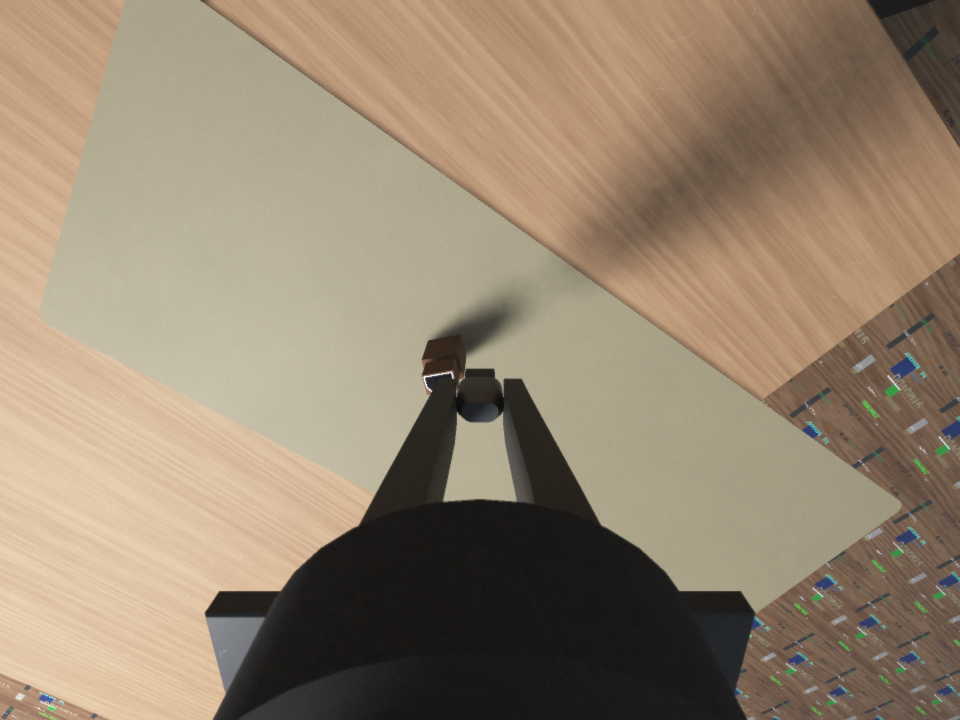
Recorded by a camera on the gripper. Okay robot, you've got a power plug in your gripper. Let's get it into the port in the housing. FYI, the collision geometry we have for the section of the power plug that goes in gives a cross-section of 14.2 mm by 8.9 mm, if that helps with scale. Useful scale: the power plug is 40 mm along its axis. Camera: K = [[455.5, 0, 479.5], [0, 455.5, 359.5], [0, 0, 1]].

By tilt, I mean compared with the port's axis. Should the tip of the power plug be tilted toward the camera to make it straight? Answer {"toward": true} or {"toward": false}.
{"toward": true}

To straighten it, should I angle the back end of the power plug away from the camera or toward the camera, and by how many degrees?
Away from the camera, 5 degrees

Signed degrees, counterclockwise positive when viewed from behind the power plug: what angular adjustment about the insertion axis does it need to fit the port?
+11

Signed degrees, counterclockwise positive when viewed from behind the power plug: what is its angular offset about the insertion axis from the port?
-11

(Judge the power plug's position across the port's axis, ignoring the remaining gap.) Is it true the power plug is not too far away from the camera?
Yes

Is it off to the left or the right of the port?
right

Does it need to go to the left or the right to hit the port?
left
